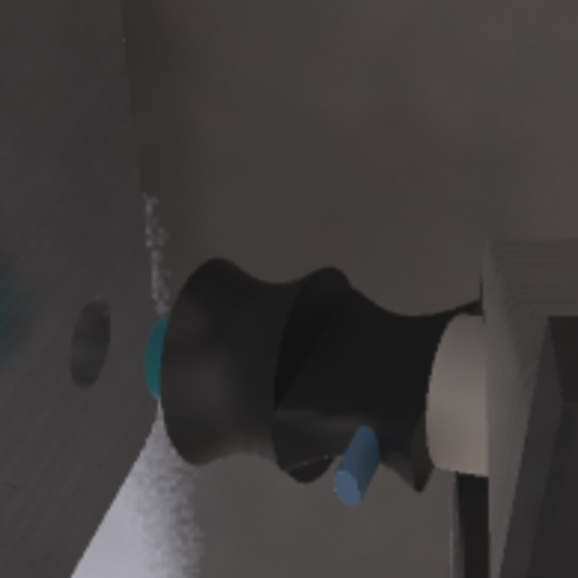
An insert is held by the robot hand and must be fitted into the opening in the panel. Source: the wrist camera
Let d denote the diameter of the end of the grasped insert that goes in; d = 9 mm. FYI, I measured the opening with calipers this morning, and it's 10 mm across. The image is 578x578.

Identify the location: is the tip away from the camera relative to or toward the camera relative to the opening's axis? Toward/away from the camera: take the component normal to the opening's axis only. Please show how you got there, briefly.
Tip at [166, 357], opening at [90, 344]
Gap along the axis ≈ 9.2 mm
Pushed straight in, it lands at [84, 340]
Its miss has a component of 6.9 px toward the camera
Scale that way ≈ 3.78 px/mm
Offset = 6.9 / 3.78 = 1.8 mm
So: Toward
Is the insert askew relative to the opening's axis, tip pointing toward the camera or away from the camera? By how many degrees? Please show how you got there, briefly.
If it were straight, the insert would be seen about 71° from end-on
It's seen about 60° from end-on
Its rear end leans 71 - 60 = 11° toward the camera, so its tip points away from the camera
So: Away, 11°
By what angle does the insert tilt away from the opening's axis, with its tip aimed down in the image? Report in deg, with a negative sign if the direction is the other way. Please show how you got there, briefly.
Tip at [166, 357]
30 mm back along its center line: [451, 392]
If it were straight, that would be at [458, 417]
The difference has a component of 22.6 px up in the image
At about 10.84 px/mm, that's 22.6 / 10.84 = 2.1 mm
Its rear end leans asin(2.1 / 30) = 4° that way, so its tip points down in the image
So: 4
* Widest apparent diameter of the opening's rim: 95 px
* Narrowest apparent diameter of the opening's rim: 37 px
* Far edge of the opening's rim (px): [108, 347]
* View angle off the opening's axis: 67°
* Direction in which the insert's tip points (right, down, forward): [-0.88, -0.15, 0.45]
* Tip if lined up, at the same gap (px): [171, 360]
